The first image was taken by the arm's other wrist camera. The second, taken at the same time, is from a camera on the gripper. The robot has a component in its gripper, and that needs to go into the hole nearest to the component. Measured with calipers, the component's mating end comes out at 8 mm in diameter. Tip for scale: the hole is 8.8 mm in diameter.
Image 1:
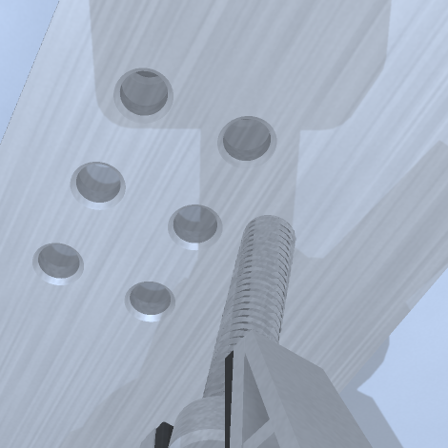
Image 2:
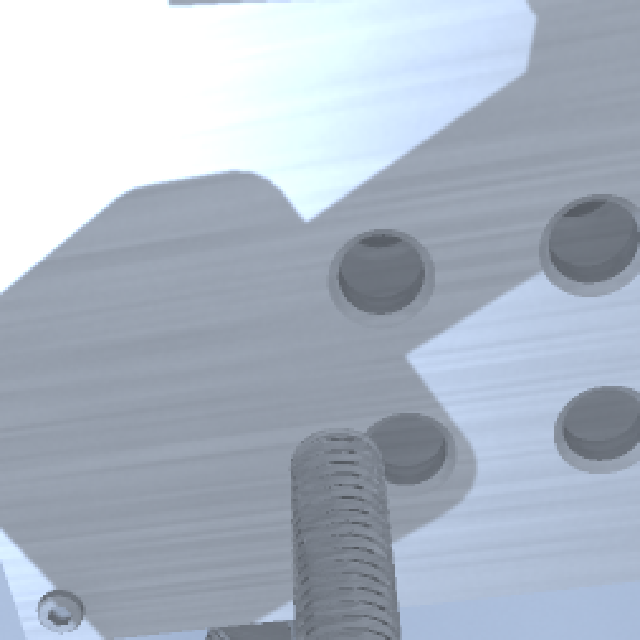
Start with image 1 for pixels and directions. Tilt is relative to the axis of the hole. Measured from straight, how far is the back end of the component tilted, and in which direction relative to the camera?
3°, toward the camera
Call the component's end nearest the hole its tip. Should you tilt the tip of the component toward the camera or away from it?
toward
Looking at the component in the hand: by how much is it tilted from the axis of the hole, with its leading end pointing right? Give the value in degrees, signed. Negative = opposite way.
8
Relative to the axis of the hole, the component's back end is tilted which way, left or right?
Left
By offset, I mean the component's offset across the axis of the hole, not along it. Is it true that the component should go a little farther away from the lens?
Yes
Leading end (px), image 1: [269, 236]
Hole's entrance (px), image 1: [247, 142]
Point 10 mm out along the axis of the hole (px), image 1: [248, 169]
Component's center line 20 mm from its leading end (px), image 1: [253, 313]
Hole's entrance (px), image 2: [381, 279]
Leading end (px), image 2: [336, 462]
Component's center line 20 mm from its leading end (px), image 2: [347, 630]
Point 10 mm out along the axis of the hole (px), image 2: [382, 323]
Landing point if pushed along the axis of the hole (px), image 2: [340, 280]
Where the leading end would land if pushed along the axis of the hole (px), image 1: [261, 126]
